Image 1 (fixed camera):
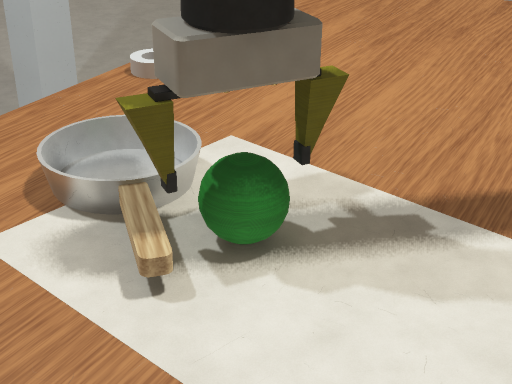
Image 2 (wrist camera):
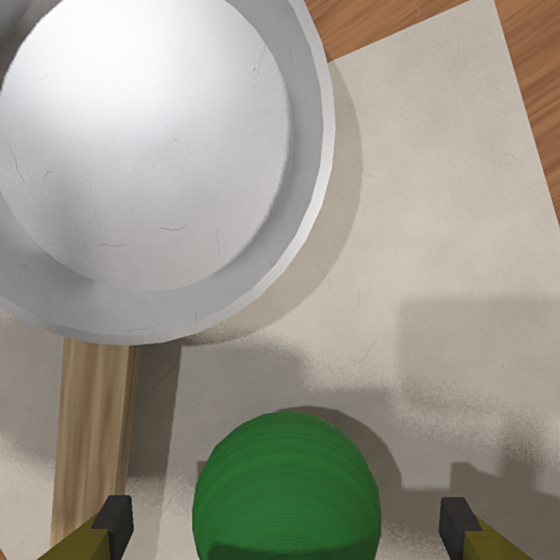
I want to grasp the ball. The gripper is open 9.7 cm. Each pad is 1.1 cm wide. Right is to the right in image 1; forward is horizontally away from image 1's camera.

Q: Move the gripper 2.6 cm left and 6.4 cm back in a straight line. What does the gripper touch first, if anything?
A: The ball
